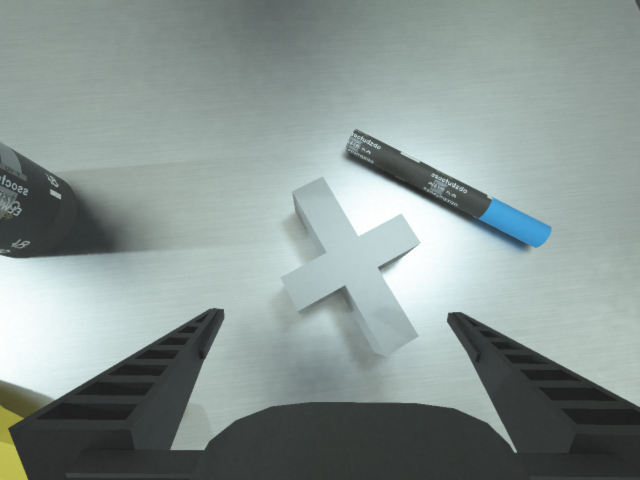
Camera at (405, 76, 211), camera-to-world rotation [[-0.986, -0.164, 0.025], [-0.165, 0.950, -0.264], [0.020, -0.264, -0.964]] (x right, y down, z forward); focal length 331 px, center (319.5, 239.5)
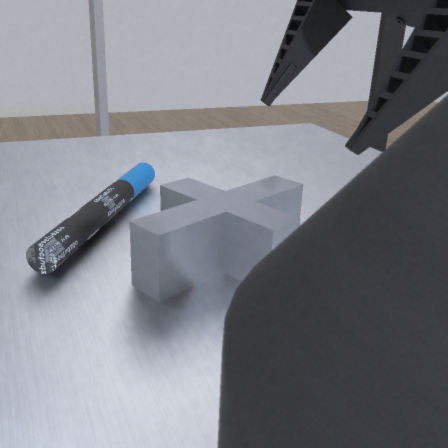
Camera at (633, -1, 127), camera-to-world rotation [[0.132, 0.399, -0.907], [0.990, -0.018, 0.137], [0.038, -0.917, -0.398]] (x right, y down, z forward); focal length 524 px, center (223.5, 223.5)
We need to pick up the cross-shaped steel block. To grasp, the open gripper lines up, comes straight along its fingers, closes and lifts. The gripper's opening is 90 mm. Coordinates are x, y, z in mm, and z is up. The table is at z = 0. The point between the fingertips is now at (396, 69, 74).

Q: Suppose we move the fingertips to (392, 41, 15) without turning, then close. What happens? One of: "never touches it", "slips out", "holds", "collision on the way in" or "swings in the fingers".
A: holds

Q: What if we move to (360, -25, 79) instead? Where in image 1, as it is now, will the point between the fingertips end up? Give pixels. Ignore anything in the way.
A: (445, 120)

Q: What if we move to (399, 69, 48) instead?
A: (327, 316)
